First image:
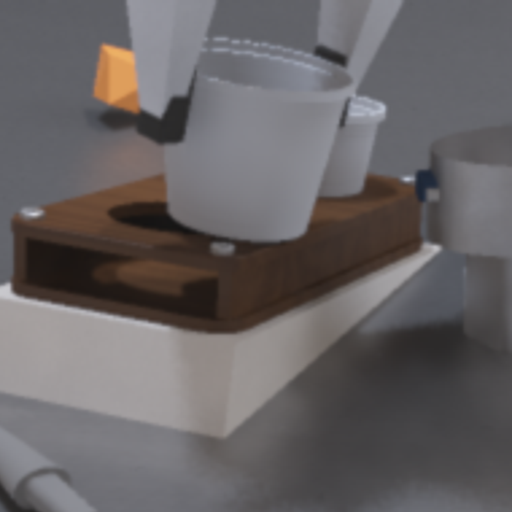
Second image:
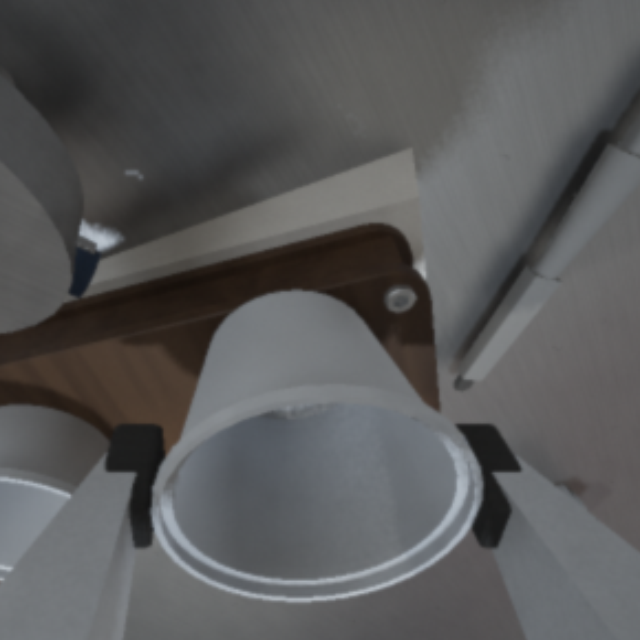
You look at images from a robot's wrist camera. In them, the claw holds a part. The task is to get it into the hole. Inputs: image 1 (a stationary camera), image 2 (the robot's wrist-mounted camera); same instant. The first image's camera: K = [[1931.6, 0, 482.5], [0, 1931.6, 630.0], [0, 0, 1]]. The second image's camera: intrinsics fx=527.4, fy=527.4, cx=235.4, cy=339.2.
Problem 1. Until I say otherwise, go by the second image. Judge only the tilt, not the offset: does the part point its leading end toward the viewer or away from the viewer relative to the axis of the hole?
Away

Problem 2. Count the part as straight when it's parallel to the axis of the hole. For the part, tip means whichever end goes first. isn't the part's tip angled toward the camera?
no

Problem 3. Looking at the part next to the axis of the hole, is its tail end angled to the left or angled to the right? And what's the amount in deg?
2° right

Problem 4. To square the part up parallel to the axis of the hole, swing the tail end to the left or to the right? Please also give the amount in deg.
2° left

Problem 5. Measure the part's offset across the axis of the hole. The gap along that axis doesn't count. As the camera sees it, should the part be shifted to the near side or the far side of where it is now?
the far side
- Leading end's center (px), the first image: (237,218)
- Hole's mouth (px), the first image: (184,217)
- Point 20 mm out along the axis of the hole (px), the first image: (187,127)
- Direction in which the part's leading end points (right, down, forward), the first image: [-0.17, 0.87, 0.46]
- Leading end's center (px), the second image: (289,360)
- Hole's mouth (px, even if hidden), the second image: (285,405)
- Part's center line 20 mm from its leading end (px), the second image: (302,441)
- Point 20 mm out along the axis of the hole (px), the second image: (293,489)
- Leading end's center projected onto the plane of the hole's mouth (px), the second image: (288,350)
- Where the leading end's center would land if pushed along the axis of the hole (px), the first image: (237,231)
